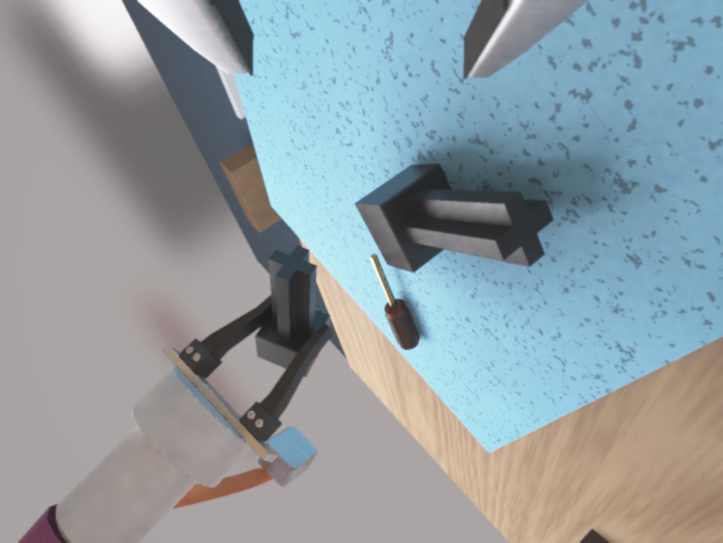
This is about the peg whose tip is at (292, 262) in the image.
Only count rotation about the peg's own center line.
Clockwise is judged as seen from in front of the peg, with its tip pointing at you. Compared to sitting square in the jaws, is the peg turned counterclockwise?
Yes
